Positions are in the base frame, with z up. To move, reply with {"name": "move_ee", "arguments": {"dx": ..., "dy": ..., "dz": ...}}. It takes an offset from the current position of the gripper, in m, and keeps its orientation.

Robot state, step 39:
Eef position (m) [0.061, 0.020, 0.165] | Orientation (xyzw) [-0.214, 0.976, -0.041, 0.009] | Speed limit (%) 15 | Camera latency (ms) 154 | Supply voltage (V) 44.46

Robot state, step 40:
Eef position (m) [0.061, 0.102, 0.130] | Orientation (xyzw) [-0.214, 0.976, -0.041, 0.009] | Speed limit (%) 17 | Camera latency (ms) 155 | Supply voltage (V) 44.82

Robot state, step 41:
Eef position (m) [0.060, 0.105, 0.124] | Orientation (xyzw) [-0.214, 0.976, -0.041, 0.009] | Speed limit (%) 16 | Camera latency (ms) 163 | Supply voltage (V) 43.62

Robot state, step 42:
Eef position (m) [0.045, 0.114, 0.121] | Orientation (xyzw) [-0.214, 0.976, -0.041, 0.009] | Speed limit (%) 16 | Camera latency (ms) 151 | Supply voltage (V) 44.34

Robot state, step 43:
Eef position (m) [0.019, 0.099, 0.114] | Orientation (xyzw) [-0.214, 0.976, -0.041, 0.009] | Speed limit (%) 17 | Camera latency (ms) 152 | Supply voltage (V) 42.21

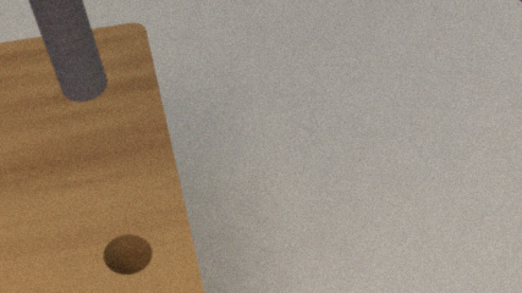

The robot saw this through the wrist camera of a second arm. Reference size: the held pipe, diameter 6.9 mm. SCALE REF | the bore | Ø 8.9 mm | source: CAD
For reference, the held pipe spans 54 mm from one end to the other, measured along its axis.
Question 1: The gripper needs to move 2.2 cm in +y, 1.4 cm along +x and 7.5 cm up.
{"name": "move_ee", "arguments": {"dx": 0.014, "dy": 0.022, "dz": 0.075}}
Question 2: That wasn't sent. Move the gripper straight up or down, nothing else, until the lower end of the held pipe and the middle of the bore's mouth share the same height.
{"name": "move_ee", "arguments": {"dx": 0.000, "dy": 0.000, "dz": -0.043}}
